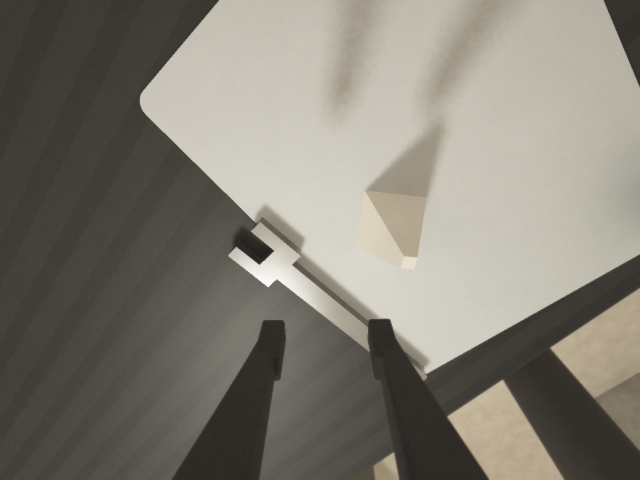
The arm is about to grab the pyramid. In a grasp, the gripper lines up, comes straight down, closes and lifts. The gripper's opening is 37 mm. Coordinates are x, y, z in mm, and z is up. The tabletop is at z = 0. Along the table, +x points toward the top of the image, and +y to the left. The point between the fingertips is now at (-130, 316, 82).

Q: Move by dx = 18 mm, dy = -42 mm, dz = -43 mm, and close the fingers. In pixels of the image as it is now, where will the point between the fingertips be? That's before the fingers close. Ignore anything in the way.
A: (403, 251)

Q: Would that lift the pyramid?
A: Yes.
